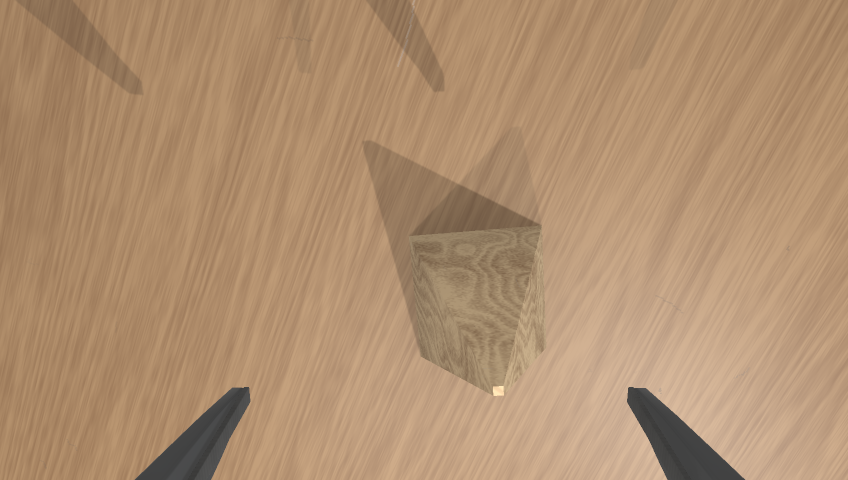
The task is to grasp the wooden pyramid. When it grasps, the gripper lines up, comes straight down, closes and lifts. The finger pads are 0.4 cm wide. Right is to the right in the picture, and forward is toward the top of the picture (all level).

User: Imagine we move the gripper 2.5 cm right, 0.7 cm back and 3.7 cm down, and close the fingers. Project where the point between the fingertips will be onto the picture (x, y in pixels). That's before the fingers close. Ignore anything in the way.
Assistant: (514, 356)

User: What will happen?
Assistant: It's held firmly, and lifts cleanly.
